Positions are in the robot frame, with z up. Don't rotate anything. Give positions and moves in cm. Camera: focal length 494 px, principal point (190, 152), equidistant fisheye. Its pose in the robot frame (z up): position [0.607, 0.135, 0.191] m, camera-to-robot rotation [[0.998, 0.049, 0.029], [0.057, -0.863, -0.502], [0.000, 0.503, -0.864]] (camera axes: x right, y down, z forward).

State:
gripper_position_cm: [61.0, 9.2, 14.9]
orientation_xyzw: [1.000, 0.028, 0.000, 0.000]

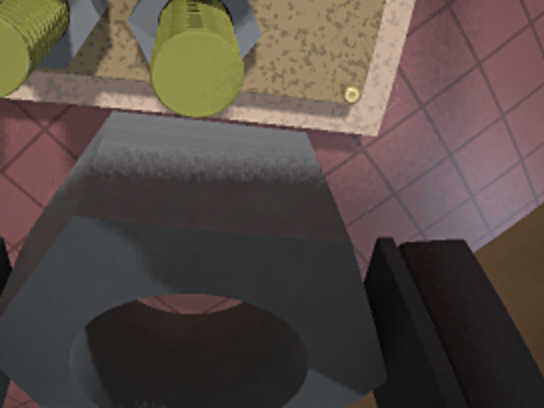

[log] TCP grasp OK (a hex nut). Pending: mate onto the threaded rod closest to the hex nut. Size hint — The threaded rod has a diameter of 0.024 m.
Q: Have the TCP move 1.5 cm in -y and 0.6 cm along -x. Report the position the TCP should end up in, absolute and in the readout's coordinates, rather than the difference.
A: [60.4, 7.7, 14.9]
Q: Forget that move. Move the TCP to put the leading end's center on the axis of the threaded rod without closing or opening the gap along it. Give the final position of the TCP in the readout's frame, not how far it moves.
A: [61.2, 9.2, 14.9]
